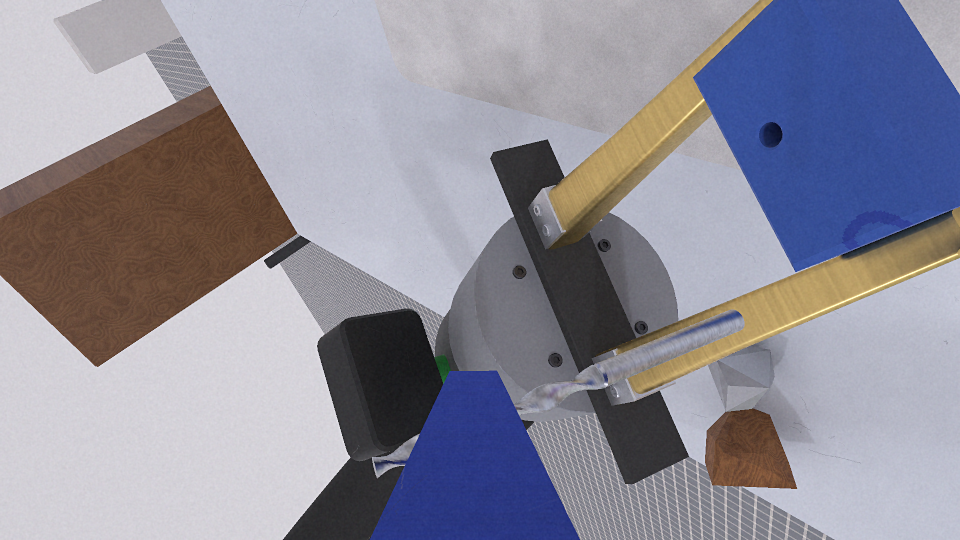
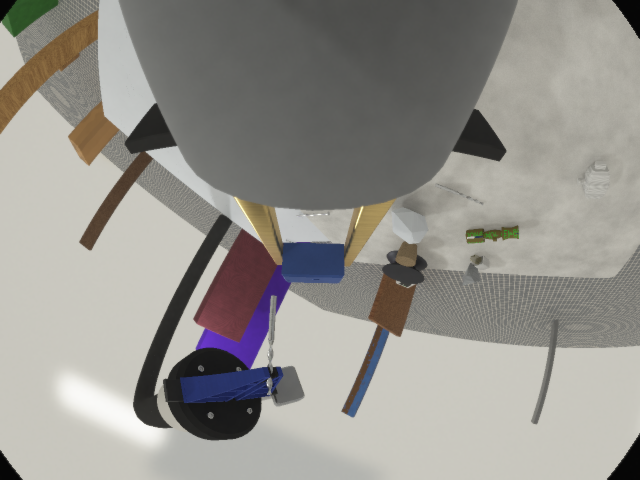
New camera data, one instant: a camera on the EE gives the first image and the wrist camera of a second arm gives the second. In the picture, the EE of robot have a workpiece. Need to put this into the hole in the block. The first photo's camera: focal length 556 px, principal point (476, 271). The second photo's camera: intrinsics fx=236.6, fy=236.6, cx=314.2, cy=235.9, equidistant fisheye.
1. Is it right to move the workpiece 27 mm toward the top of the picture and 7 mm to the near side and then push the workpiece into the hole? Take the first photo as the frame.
No. Tilt the workpiece's tail end 4° to the near side, pivoting on its leading end. Then make that move, and guide it straight in.
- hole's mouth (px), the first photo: (768, 135)
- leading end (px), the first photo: (736, 319)
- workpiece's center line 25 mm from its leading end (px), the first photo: (613, 369)
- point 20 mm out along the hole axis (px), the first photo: (682, 153)
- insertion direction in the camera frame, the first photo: [0.87, -0.24, 0.42]
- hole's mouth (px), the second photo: (316, 279)
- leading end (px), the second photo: (273, 295)
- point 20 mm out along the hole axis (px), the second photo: (315, 309)
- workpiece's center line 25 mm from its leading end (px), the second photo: (271, 335)
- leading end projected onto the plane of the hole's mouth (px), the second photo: (275, 275)
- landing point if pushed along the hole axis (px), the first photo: (788, 298)
